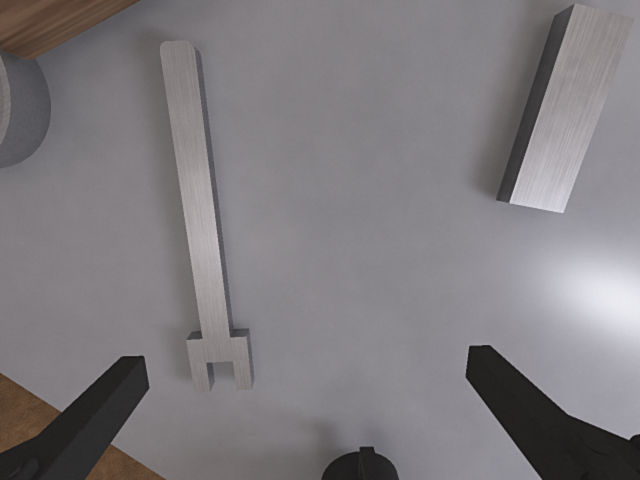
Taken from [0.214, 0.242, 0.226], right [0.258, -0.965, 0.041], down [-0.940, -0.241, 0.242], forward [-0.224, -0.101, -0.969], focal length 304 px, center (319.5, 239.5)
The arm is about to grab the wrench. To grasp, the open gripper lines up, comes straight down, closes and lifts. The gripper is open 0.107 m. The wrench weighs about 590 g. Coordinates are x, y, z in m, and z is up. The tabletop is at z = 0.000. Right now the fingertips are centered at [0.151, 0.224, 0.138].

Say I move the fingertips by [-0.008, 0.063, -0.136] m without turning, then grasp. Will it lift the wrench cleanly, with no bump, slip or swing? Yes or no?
Yes

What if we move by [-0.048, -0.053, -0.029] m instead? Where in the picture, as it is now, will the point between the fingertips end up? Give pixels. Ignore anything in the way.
[391, 433]

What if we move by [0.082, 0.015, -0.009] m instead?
[331, 103]

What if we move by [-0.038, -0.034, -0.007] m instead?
[368, 452]
